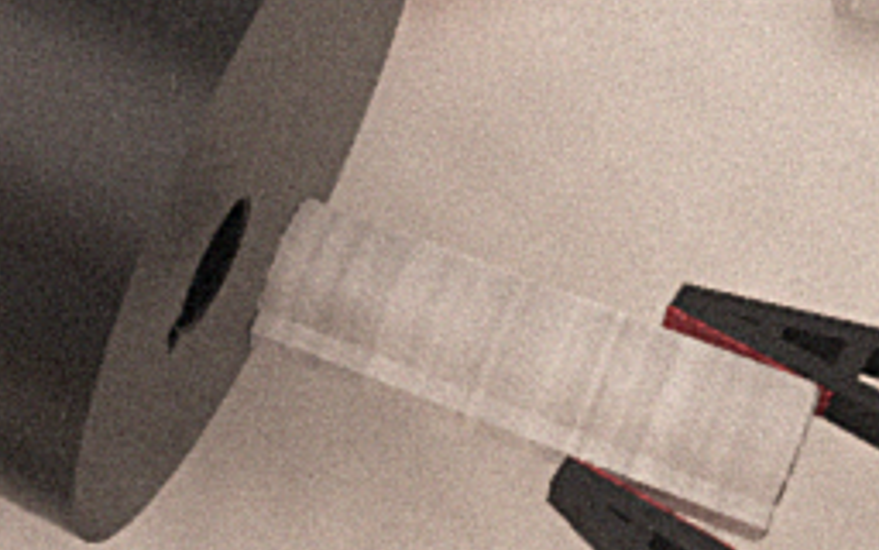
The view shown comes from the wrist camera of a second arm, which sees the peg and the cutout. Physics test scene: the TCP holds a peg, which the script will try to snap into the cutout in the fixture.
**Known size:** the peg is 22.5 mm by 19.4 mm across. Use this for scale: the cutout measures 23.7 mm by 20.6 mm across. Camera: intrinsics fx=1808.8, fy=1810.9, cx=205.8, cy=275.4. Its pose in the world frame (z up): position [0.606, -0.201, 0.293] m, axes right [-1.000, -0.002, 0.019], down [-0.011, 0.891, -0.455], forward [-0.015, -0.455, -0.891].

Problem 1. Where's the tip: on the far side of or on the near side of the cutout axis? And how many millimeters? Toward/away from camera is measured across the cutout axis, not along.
Can't tell exactly from this view: somewhere between 2 mm to the near side and 9 mm to the far side. I'd look again from closer, or from another side.
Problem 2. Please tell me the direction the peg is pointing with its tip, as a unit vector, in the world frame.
[0.91, -0.41, -0.07]
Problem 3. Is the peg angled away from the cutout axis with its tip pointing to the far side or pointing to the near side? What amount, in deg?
2.2° to the far side
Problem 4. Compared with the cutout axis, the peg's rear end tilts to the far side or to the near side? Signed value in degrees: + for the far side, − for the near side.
-2.2
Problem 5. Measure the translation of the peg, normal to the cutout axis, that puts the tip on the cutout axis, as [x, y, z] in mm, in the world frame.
[2.4, 4.6, 0.1]
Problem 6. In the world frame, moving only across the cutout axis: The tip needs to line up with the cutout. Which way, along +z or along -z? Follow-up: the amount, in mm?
0 mm
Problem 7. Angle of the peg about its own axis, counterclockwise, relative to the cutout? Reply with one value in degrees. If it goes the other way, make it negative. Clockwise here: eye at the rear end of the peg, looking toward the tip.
0.9
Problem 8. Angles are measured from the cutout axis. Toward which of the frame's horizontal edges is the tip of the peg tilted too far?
Toward the bottom edge
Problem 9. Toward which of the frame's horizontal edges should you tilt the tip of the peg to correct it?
Toward the top edge
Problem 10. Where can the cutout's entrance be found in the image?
(215,266)
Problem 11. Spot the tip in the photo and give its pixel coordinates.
(283,262)
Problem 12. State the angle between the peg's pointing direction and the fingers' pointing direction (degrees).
11.6
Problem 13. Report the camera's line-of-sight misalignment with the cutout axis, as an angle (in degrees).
78.7
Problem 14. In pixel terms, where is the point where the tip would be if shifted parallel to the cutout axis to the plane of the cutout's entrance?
(232,237)
